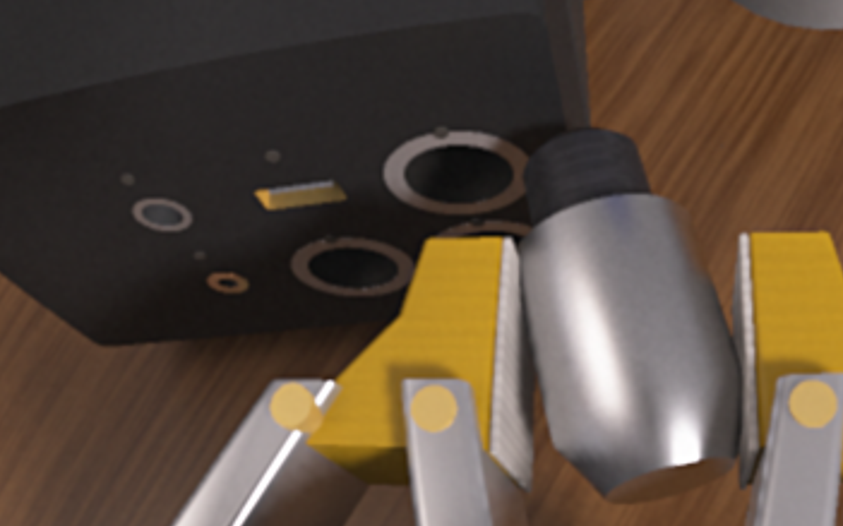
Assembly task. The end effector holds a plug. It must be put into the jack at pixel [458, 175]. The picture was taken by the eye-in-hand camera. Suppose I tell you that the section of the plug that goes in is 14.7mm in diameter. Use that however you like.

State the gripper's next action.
Tilt the plug's rear end 9.2° left and 2.3° farther from the camera, pivoting on its leading end. Move the plug 15.4 mm left and 9.9 mm farther from the camera. Then push it straight in.
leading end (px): (577, 152)
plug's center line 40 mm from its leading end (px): (663, 458)
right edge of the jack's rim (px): (514, 174)
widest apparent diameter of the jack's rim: 111 px
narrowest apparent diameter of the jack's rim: 60 px
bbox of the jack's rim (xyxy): [403, 143, 514, 204]
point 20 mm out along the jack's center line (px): (458, 312)
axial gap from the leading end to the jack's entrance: 3.4 mm
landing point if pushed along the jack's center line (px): (576, 130)
